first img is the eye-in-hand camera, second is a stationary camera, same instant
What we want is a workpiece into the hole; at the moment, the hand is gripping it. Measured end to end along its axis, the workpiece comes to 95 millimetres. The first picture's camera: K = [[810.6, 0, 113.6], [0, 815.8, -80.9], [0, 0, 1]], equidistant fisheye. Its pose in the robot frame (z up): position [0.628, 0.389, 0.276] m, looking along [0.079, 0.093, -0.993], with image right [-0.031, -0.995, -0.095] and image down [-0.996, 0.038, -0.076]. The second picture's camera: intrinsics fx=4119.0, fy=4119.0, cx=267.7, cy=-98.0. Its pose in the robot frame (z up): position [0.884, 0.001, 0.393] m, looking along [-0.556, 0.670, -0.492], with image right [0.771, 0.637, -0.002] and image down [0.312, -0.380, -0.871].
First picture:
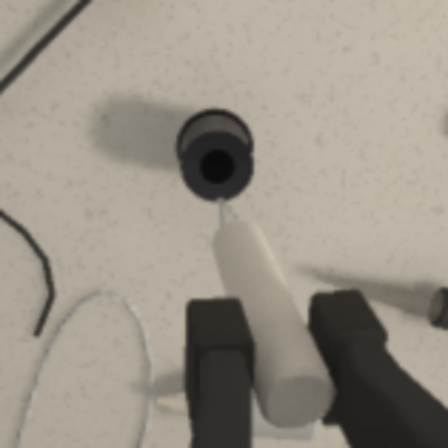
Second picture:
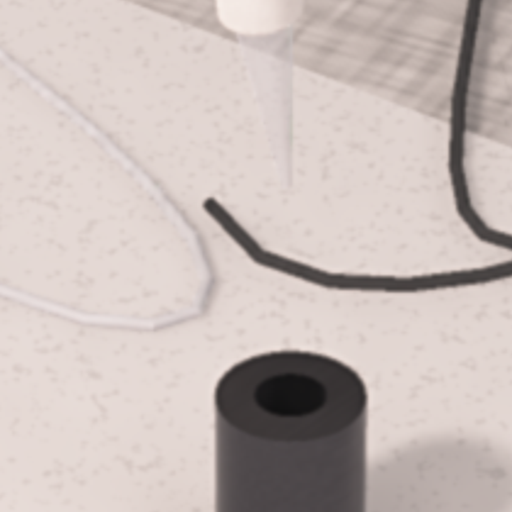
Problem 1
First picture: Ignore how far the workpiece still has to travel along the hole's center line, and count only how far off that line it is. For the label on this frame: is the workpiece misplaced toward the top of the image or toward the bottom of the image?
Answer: Bottom

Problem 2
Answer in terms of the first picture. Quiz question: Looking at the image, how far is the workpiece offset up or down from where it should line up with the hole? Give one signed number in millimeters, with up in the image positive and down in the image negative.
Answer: -1 mm

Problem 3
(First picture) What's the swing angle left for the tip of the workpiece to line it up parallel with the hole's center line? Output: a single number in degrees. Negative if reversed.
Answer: -5

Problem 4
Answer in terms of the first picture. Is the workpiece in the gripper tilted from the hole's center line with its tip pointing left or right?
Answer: Left

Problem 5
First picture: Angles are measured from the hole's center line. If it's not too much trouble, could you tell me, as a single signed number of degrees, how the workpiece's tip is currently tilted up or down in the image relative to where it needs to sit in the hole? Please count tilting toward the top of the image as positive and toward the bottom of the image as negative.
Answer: +4°

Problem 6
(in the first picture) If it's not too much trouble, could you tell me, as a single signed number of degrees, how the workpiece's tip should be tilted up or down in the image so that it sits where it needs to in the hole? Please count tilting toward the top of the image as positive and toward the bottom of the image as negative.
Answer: -4°
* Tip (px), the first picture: [221, 200]
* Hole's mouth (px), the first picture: [217, 166]
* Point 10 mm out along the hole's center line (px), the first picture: [218, 174]
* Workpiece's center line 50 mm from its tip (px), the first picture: [252, 281]
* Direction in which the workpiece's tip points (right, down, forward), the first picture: [0.00, 0.00, 1.00]
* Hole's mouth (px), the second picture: [290, 395]
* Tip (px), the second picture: [287, 185]
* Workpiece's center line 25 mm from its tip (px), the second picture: [265, 39]
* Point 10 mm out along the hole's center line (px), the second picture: [290, 339]
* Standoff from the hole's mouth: 37 mm
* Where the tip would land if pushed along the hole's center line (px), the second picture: [287, 393]
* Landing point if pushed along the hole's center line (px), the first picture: [217, 169]
